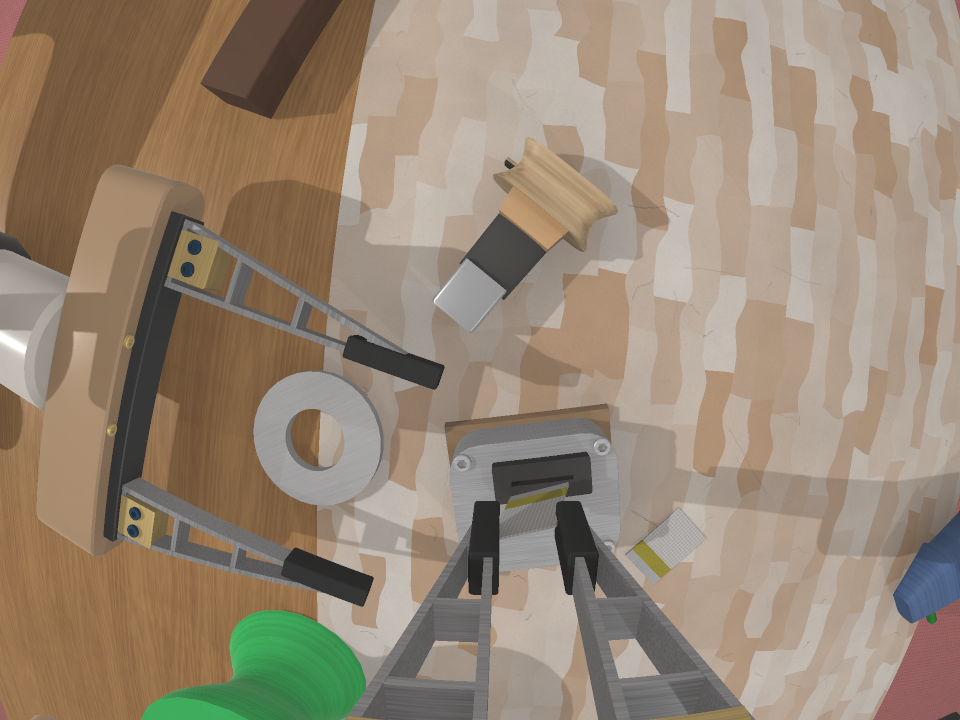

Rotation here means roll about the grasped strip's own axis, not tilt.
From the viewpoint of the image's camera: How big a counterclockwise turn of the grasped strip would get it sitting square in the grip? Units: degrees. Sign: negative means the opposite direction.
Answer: -21

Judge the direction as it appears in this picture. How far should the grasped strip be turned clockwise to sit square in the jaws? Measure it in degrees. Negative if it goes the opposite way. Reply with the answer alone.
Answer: 21

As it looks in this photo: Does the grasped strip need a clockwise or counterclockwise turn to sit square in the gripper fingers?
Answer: clockwise

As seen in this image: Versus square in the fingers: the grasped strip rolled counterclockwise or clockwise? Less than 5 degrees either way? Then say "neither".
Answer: counterclockwise
